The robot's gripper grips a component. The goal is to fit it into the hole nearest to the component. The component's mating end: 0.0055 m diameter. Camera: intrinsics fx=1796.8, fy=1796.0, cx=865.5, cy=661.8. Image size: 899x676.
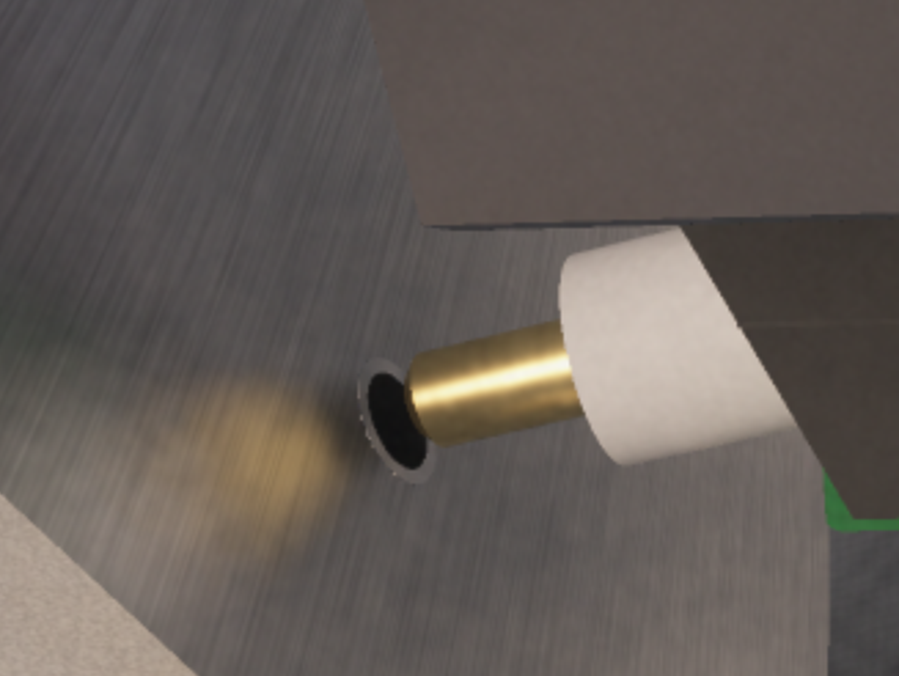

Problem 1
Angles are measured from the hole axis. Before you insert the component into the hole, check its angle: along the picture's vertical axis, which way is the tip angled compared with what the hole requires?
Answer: Up

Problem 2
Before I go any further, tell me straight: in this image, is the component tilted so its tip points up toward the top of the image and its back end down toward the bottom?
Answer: Yes

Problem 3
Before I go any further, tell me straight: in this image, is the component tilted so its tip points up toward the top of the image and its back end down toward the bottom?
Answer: Yes

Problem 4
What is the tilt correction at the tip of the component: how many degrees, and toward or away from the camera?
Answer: 5° away from the camera
